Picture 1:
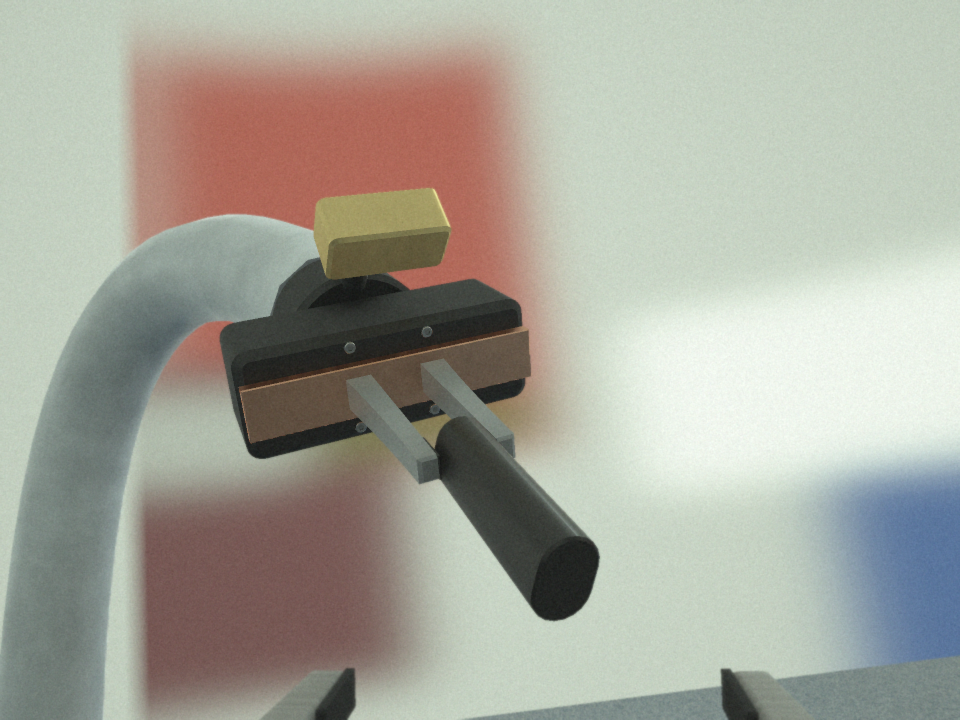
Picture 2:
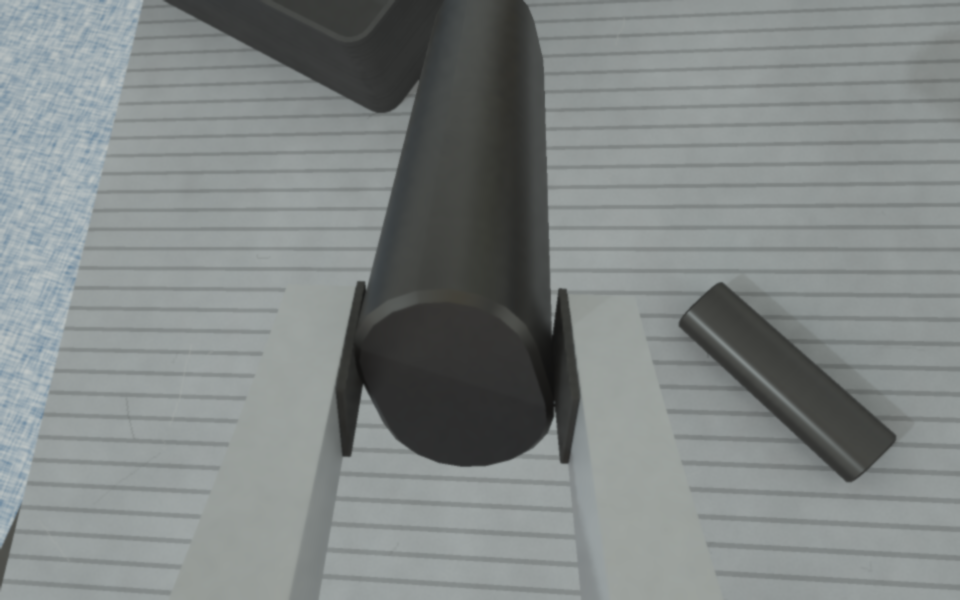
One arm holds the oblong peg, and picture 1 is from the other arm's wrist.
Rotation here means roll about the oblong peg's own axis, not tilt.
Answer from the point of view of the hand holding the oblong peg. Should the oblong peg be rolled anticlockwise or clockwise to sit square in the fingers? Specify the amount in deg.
clockwise, 18 deg

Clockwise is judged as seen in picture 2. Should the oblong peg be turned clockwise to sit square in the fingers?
yes

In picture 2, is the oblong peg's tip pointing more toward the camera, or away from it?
away

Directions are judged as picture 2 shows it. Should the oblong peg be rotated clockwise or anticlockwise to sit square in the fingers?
clockwise

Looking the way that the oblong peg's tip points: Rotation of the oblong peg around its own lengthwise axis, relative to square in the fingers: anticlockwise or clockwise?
anticlockwise
